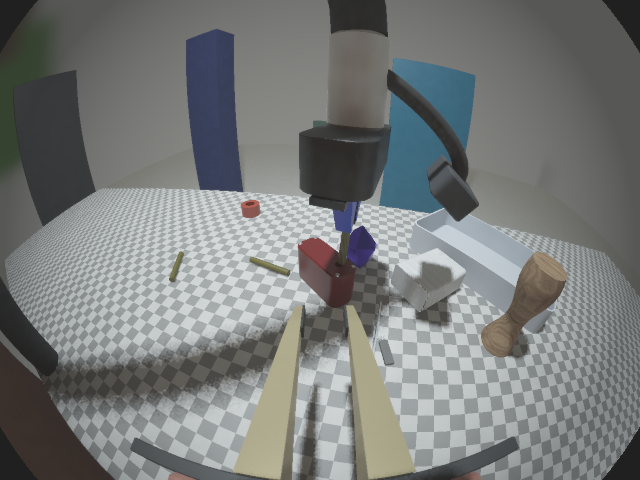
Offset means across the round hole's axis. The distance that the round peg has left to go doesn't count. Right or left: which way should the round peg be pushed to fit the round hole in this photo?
It should be pushed to the left.
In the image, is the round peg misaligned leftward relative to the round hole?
No
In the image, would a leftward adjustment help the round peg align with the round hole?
Yes
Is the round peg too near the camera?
No
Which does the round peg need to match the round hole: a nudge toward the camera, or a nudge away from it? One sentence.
It needs a nudge toward the camera.
